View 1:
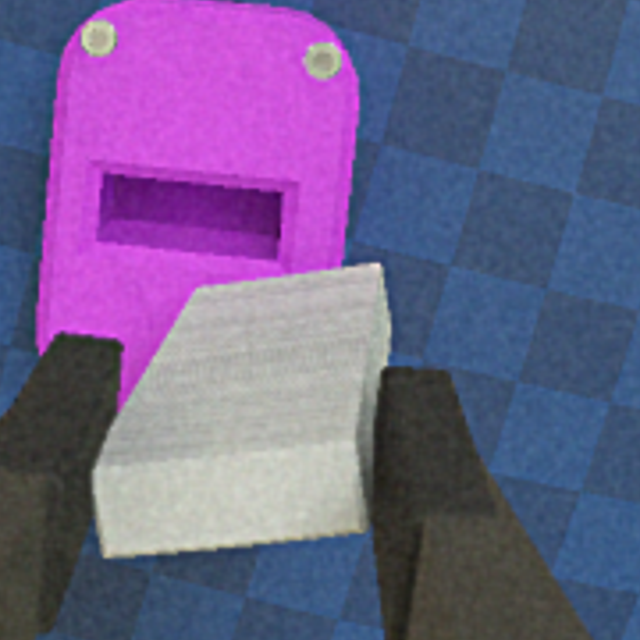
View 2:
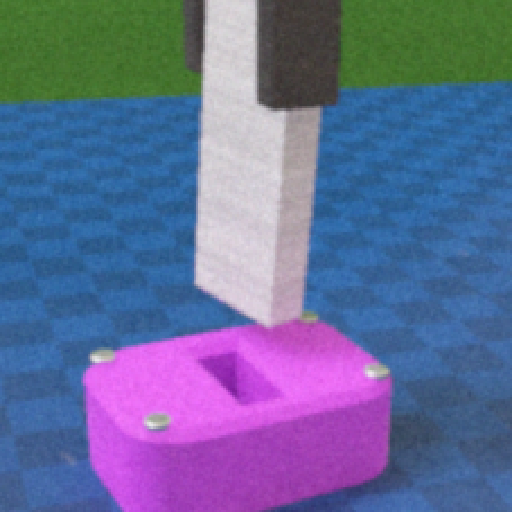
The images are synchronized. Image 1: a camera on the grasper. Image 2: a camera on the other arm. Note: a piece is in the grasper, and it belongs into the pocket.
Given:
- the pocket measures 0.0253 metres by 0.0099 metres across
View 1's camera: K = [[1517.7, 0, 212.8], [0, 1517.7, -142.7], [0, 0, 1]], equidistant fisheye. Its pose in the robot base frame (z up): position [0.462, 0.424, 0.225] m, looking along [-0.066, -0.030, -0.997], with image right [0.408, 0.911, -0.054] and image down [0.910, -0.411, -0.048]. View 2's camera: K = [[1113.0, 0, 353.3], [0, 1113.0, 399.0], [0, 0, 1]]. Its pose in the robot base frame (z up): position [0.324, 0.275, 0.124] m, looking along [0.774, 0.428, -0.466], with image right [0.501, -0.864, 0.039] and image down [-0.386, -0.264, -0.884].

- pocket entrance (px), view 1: (188, 220)
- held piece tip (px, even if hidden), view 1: (294, 307)
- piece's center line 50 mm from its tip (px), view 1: (248, 437)
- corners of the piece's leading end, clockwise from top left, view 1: (203, 290), (376, 266), (385, 322), (213, 345)
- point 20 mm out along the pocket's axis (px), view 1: (177, 250)
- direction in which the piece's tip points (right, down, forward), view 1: [0.14, 0.02, 0.99]
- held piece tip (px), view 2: (247, 302)
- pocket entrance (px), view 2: (240, 369)
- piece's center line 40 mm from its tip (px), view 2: (259, 122)
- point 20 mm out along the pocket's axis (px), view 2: (239, 279)
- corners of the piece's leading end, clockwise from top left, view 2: (199, 287), (227, 279), (296, 319), (269, 328)
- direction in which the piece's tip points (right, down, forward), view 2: [-0.11, 0.85, 0.51]
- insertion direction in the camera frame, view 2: [-0.04, 0.88, 0.47]
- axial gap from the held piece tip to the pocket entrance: 7.5 mm
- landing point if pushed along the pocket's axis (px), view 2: (247, 334)
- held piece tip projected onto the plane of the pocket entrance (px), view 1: (294, 293)
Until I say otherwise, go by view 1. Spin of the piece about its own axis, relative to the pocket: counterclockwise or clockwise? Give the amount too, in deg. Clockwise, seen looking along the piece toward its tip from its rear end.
counterclockwise, 15°
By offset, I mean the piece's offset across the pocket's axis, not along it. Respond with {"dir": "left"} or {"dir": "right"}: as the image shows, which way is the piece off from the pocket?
{"dir": "right"}
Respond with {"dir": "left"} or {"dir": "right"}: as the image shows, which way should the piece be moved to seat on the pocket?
{"dir": "left"}
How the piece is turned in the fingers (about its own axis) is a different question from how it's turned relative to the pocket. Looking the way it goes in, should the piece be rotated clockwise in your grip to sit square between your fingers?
Yes
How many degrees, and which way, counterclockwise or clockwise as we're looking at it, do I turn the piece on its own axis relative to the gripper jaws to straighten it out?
15 degrees clockwise
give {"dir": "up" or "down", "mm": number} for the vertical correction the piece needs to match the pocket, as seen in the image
{"dir": "up", "mm": 10.2}
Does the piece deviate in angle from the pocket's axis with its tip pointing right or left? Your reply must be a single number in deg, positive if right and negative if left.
5
